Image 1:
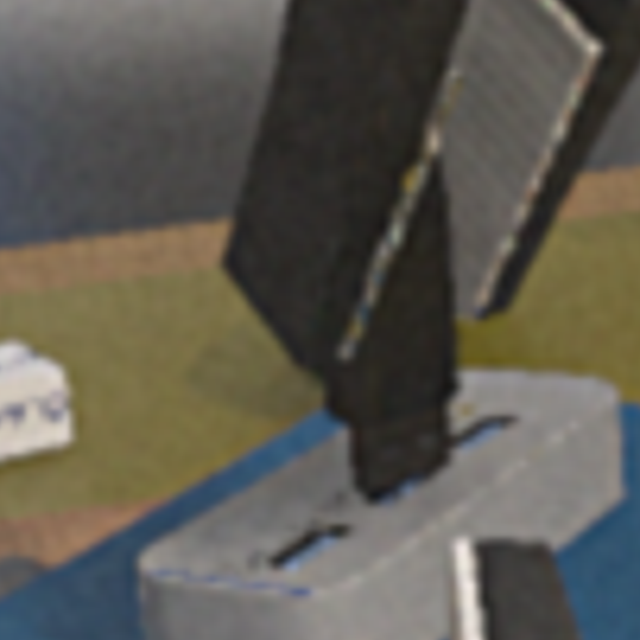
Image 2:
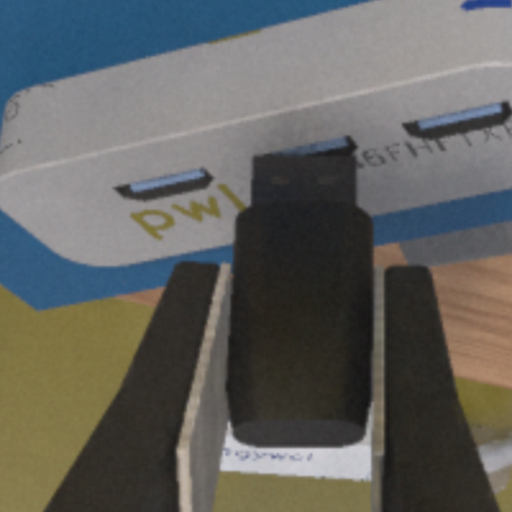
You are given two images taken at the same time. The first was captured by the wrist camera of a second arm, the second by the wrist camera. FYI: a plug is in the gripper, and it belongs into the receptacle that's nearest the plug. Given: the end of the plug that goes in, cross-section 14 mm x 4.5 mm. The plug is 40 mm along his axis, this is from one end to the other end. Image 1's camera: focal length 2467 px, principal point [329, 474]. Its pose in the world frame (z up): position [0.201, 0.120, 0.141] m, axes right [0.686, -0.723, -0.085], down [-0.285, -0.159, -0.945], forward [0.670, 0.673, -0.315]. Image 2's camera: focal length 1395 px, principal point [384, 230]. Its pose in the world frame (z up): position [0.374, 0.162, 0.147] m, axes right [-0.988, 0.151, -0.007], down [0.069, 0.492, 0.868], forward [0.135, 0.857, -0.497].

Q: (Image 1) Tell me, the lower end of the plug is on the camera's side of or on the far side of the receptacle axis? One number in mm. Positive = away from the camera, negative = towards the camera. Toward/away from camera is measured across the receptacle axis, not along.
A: 0

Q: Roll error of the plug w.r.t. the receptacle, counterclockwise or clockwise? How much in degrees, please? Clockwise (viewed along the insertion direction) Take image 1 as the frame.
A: clockwise, 23°

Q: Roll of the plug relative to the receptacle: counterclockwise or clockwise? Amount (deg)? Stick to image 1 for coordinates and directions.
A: clockwise, 23°

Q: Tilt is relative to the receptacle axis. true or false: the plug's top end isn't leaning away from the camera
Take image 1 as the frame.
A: true
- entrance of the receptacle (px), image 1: [398, 485]
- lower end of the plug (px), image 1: [399, 475]
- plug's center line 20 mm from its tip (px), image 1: [387, 318]
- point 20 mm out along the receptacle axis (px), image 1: [386, 327]
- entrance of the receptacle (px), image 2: [307, 155]
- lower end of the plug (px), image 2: [305, 163]
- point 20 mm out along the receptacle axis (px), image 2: [302, 286]
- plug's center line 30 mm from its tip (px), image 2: [300, 363]
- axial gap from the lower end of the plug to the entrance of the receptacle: 1 mm
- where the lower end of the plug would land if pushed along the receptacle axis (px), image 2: [305, 156]
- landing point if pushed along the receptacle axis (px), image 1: [399, 485]

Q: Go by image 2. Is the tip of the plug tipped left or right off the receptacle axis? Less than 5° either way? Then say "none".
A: none

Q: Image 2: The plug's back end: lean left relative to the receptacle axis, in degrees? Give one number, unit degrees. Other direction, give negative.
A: -1
